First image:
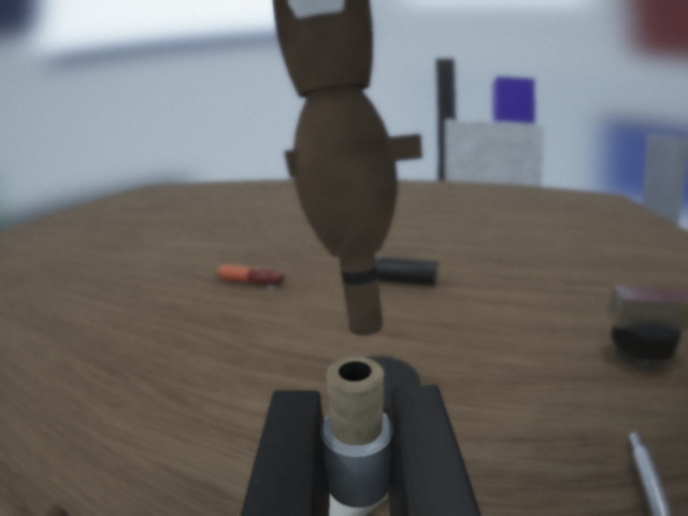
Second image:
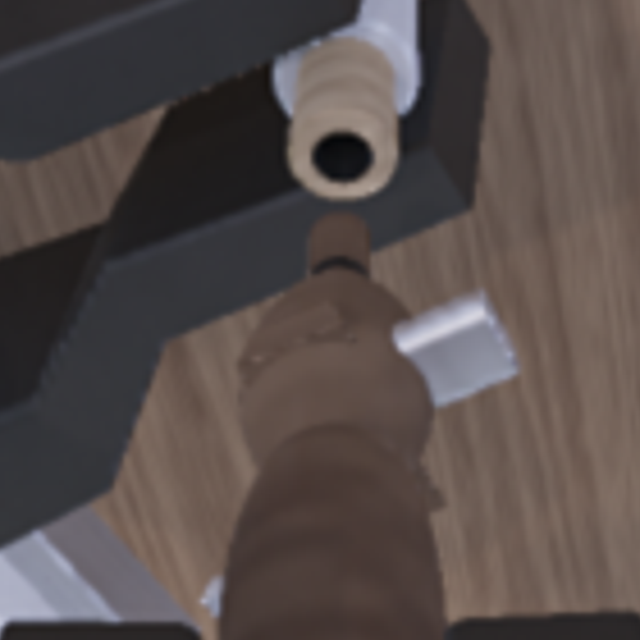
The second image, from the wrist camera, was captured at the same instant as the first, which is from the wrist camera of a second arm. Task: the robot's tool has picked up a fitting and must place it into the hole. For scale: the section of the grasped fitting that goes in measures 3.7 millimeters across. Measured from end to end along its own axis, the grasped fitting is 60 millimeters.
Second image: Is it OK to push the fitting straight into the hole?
Not yet. Swing the fitting's back end 7° to the far side, pivoting on its leading end. Move the fitting 1.6 mm to the near side. Then slide it straight in.
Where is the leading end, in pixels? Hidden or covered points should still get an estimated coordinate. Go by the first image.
(366, 327)
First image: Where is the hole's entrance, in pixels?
(354, 371)
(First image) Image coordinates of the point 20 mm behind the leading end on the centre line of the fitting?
(340, 140)
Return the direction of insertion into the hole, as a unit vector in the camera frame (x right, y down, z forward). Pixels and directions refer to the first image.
[0.04, 0.93, 0.36]
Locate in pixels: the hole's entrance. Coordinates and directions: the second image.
(342, 157)
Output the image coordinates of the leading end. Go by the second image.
(340, 237)
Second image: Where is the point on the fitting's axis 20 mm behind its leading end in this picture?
(336, 425)
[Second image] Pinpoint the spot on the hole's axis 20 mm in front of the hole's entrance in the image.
(332, 356)
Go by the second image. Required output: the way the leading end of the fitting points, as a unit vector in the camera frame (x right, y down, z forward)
[0.04, -0.36, 0.93]
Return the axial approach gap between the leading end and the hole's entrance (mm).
6.6 mm
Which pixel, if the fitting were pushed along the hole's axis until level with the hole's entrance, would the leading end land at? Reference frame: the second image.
(342, 178)
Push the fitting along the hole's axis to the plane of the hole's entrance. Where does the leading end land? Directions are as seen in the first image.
(367, 374)
